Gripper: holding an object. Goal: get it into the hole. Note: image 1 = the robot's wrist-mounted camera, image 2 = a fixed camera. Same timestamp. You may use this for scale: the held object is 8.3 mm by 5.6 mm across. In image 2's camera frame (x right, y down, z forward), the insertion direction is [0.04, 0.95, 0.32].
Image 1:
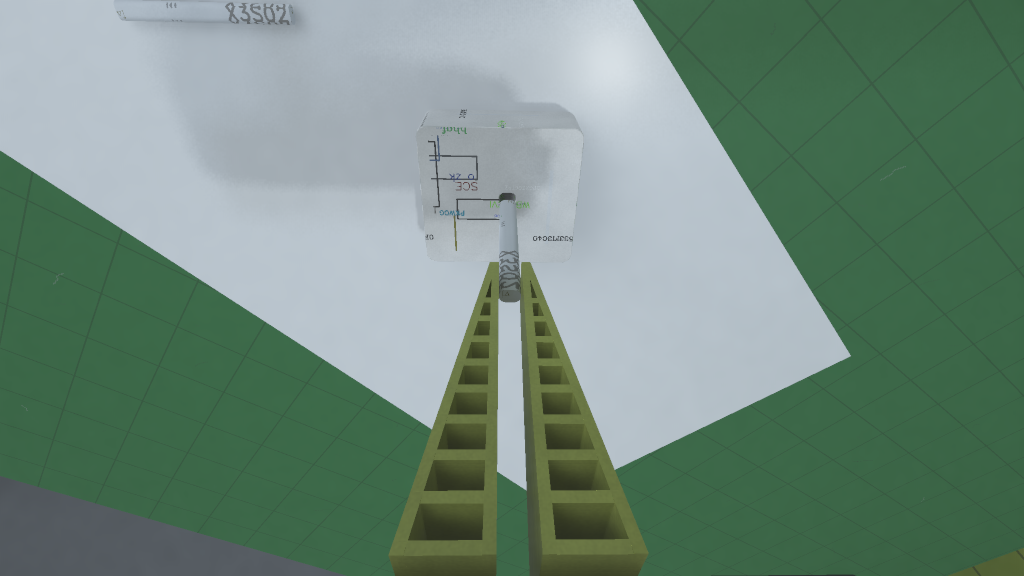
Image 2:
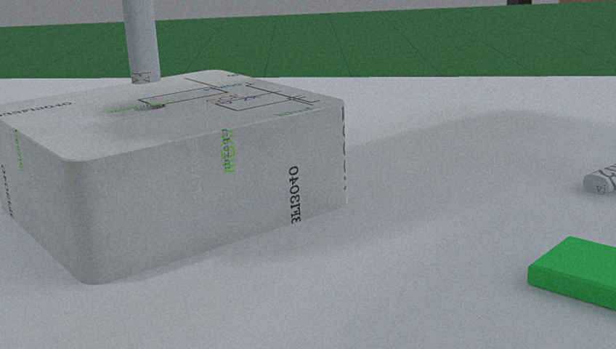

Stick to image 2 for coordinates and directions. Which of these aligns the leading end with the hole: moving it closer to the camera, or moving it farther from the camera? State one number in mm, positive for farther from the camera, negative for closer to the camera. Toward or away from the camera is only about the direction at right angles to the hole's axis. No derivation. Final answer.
0
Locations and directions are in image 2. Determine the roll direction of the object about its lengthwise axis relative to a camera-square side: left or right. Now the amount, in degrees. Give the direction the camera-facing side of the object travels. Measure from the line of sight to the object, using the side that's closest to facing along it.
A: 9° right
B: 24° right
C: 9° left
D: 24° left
B
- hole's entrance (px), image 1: [507, 198]
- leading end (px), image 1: [507, 205]
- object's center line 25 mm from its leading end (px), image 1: [508, 228]
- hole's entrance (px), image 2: [149, 107]
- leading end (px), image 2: [146, 81]
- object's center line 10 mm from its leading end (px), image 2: [142, 45]
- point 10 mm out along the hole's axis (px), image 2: [145, 72]
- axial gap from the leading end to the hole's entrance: 7 mm
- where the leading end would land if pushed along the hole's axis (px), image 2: [149, 107]
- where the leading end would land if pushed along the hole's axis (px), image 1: [507, 199]
